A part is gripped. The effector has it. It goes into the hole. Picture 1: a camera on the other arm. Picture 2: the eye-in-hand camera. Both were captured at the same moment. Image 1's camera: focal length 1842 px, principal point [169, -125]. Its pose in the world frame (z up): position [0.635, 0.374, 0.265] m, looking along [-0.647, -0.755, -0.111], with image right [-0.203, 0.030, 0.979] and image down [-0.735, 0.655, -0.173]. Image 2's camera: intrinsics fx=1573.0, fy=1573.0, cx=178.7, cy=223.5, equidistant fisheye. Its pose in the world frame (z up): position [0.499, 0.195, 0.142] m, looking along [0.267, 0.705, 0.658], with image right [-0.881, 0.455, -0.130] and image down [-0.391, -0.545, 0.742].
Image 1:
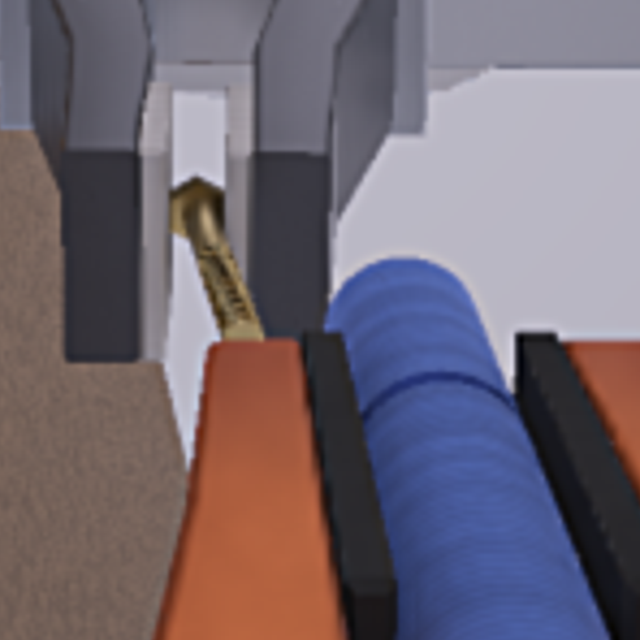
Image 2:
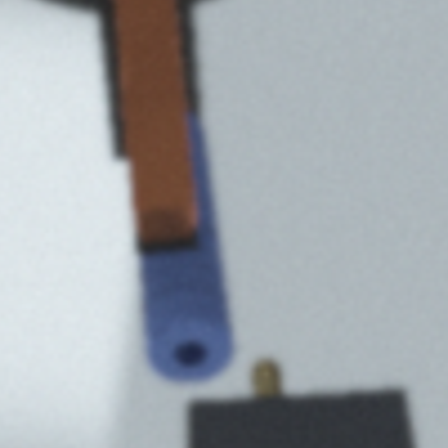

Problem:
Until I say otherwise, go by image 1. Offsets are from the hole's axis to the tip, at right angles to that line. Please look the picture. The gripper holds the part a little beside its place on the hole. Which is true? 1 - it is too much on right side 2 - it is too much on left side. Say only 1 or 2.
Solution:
2

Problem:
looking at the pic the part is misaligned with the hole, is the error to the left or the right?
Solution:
to the left

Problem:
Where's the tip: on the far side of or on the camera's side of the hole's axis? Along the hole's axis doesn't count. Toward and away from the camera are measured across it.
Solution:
far side

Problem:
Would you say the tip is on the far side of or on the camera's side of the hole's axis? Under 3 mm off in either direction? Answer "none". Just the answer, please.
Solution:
far side

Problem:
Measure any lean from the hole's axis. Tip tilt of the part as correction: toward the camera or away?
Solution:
As correction, the tip should be tilted 4° toward the camera.

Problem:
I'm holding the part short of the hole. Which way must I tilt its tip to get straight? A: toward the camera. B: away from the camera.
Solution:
A

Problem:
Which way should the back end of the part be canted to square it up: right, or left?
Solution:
It should be canted right.

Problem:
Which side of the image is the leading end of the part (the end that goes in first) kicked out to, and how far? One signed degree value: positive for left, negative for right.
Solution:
-7°
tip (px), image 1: [243, 340]
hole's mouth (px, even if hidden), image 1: [401, 326]
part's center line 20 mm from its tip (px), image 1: [202, 223]
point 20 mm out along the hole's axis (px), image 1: [367, 210]
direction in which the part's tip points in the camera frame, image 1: [0.13, 0.22, -0.97]
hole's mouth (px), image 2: [190, 354]
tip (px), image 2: [265, 369]
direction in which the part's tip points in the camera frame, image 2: [-0.01, -0.51, 0.86]
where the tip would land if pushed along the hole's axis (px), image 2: [252, 282]
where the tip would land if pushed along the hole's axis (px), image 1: [251, 431]

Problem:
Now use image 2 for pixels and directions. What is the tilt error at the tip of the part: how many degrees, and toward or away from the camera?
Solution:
7° away from the camera
